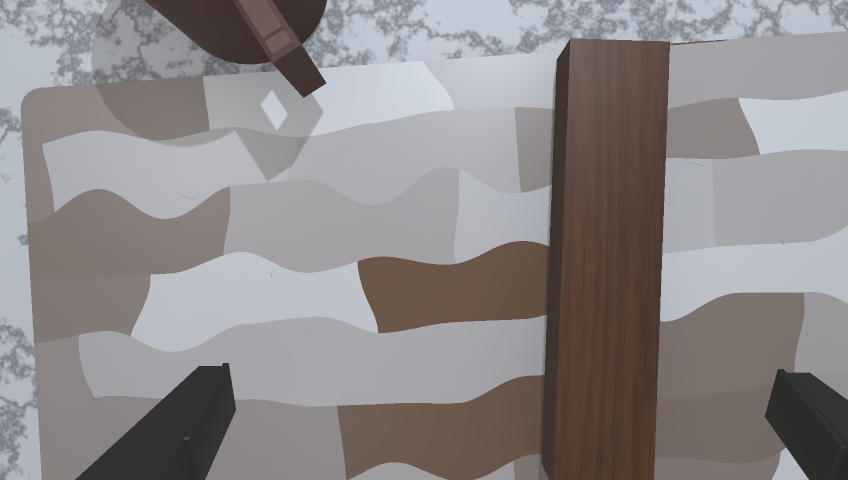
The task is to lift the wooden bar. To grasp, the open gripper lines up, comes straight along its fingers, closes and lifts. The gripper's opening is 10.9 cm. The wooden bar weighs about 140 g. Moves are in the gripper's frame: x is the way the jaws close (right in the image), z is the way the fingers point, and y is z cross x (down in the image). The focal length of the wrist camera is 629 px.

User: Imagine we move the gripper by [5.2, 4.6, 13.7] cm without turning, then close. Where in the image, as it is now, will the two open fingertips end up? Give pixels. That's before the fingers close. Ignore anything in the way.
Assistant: [461, 276] and [716, 278]

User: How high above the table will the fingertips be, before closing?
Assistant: 2.2 cm

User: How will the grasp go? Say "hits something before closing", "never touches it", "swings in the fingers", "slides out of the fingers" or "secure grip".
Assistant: secure grip
